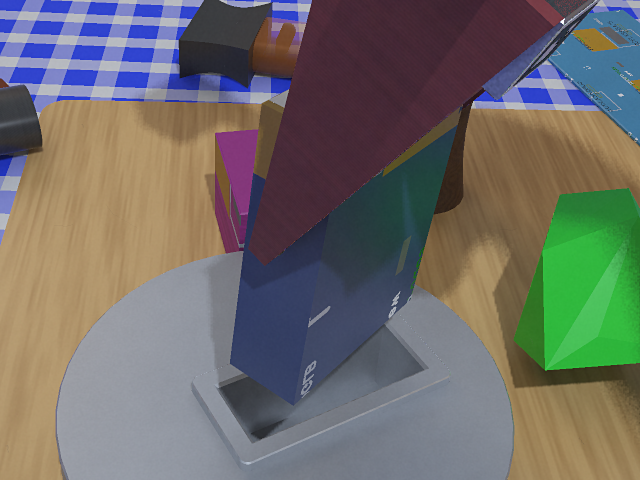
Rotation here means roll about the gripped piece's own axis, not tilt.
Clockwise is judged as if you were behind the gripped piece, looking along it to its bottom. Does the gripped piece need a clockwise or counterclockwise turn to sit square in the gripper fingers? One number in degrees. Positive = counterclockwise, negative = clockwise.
0
